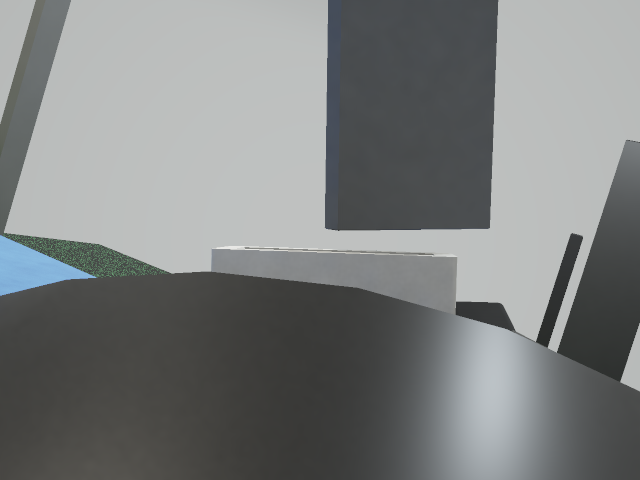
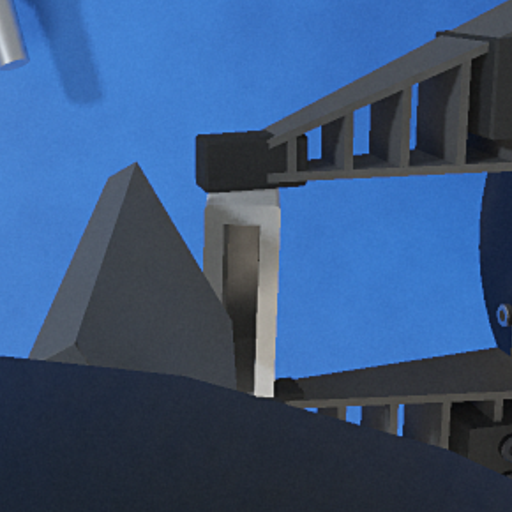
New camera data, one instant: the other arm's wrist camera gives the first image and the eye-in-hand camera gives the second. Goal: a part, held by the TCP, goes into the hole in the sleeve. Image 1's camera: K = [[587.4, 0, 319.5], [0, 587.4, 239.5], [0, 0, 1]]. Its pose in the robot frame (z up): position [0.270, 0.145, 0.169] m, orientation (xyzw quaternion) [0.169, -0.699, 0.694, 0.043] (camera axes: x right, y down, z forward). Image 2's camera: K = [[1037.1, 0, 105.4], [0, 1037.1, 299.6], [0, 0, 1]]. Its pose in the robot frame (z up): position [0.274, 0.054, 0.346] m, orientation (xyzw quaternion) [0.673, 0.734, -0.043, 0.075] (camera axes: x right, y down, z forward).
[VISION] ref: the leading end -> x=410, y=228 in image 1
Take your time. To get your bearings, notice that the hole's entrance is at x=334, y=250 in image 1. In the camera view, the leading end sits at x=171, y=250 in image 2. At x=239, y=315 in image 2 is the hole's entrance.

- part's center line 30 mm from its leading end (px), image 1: x=414, y=63
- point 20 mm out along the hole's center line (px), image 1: x=338, y=131
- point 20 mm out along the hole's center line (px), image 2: x=236, y=356
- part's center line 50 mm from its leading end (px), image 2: x=158, y=358
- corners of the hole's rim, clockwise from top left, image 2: x=223, y=224, x=260, y=225, x=254, y=403, x=219, y=401
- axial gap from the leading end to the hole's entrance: 4.0 mm
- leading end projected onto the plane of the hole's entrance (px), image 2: x=173, y=244
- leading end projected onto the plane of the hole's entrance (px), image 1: x=409, y=250
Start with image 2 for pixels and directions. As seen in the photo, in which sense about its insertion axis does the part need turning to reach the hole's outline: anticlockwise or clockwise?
clockwise
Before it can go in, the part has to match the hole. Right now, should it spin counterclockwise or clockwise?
clockwise
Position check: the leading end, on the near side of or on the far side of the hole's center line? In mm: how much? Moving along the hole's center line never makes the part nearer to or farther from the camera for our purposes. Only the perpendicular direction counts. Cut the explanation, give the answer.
near side, 10.7 mm
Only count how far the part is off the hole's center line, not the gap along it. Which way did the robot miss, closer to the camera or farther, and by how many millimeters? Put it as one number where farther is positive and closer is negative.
-10.7 mm
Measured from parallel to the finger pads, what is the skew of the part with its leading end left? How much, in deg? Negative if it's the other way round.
+1
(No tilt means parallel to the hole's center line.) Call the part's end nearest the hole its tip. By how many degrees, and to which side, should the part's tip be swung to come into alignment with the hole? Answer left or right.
3 degrees, right
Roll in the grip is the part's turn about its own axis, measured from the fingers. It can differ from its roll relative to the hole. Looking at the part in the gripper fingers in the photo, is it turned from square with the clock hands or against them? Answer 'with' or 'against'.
against
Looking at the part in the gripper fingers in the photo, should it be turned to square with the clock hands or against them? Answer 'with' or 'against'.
with
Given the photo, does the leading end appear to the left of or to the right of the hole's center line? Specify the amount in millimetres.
left, 13.5 mm
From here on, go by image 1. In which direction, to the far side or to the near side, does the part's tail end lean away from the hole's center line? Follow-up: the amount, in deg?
near side, 3 degrees
